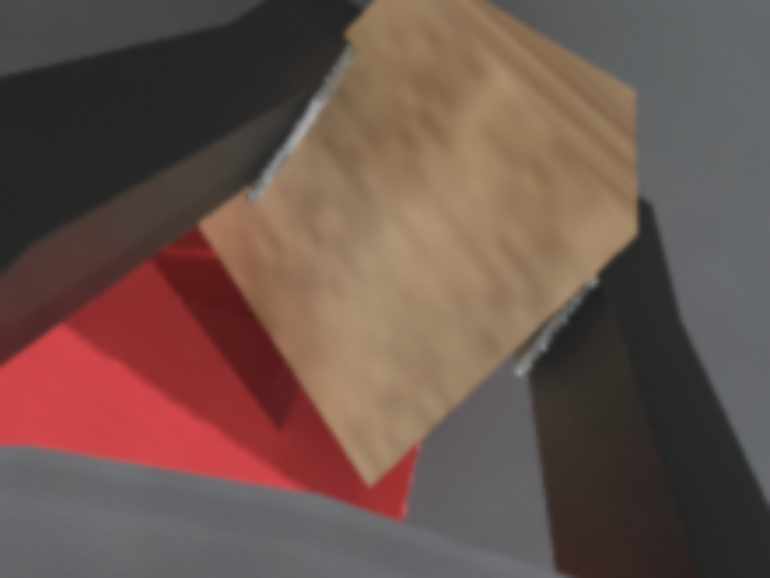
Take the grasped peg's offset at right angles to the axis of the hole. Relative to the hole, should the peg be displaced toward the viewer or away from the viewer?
Away from the viewer
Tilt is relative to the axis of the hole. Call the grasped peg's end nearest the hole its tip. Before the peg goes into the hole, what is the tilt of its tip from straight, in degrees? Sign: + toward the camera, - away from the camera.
-3°
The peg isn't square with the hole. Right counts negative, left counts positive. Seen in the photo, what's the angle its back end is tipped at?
-5°
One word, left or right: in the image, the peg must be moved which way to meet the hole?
left
